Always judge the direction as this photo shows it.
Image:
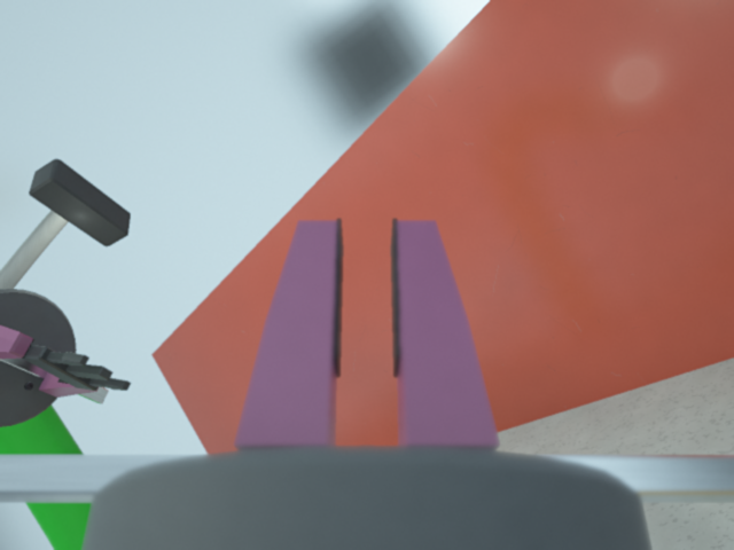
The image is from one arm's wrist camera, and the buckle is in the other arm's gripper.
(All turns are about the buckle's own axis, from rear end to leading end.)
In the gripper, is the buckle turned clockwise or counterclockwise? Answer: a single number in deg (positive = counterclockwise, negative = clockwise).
-5
